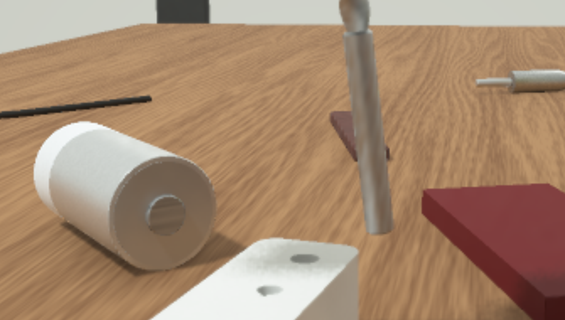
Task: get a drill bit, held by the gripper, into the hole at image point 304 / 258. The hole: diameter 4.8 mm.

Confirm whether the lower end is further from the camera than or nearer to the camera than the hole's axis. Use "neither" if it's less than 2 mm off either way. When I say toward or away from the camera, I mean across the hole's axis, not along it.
Nearer

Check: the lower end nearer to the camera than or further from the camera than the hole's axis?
Nearer

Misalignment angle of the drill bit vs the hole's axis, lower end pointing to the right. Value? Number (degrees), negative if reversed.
7

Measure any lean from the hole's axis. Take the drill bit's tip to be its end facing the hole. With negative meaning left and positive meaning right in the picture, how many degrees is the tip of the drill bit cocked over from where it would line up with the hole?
7°

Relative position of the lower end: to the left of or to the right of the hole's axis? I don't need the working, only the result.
Right

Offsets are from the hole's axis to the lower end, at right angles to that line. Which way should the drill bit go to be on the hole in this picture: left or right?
left

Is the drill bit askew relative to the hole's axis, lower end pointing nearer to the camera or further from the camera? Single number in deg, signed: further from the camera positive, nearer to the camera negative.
0
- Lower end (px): (380, 231)
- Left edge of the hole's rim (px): (289, 258)
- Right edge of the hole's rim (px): (319, 258)
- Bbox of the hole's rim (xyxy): [289, 254, 319, 263]
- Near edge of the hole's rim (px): (303, 263)
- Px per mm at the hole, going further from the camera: 2.0
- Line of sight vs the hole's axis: 71°
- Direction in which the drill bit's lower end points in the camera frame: [0.13, 0.95, 0.28]
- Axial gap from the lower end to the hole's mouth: 0.65 cm
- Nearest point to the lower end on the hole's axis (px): (304, 220)
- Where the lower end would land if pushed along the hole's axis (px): (379, 271)
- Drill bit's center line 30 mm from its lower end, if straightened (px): (383, 33)
